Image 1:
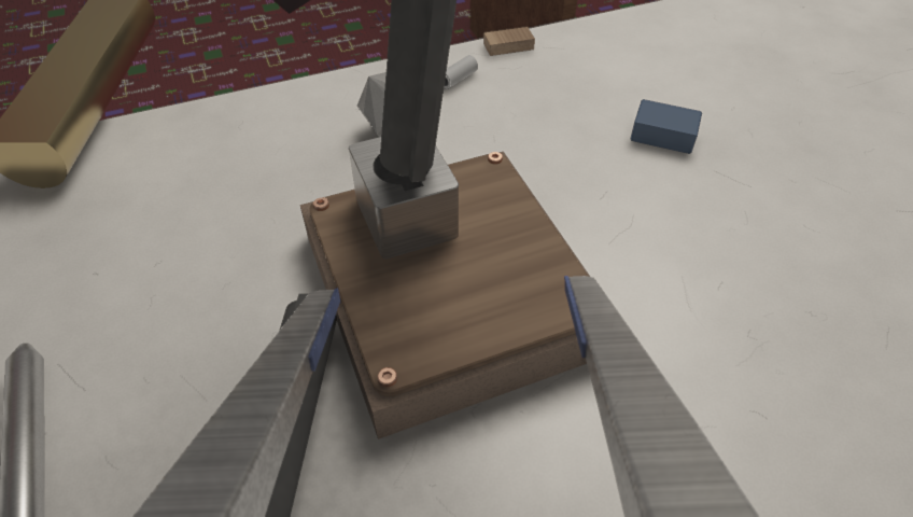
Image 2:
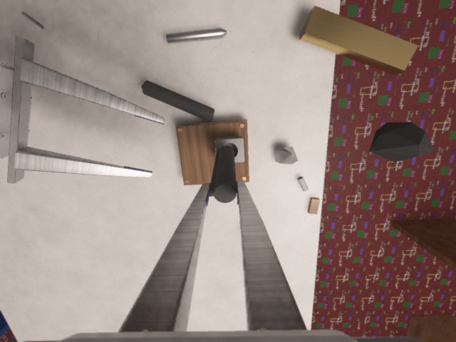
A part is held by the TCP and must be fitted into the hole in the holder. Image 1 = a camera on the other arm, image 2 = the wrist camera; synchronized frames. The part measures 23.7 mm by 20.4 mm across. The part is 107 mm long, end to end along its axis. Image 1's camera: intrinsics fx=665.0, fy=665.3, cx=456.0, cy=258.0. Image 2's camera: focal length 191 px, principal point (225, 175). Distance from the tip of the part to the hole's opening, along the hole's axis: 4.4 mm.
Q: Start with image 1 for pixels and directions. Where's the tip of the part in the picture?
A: (406, 161)
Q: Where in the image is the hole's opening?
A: (401, 164)
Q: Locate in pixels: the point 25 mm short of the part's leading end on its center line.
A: (412, 105)
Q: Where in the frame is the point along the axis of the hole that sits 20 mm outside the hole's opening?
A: (398, 123)
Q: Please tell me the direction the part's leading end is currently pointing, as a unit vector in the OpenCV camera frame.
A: [-0.14, 0.70, 0.70]
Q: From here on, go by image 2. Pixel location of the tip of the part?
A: (226, 152)
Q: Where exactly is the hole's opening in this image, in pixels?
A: (229, 151)
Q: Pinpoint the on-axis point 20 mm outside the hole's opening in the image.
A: (229, 153)
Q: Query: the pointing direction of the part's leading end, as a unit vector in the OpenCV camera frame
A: [0.02, -0.44, 0.90]
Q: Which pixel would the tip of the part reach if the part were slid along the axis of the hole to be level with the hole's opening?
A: (226, 151)
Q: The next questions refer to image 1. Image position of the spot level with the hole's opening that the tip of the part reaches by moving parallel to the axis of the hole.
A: (407, 170)
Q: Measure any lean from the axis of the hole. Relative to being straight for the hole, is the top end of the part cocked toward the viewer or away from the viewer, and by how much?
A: Away from the viewer, 3°
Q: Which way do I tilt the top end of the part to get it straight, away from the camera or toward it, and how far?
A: Toward the camera, 3 degrees
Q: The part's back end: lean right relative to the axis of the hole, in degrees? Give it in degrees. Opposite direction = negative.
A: +8
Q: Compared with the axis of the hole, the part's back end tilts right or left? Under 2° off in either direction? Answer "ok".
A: right
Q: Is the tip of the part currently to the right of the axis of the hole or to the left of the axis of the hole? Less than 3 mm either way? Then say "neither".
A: neither
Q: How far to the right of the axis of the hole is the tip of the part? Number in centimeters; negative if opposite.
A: +0.18
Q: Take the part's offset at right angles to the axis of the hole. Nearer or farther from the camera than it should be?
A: nearer
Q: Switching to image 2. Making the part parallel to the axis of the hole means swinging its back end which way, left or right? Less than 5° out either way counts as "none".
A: none
